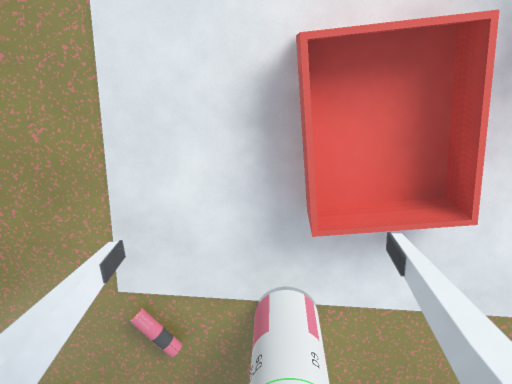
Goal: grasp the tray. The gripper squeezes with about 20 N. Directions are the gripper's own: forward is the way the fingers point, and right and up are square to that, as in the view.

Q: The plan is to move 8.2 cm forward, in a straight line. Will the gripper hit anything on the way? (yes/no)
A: no
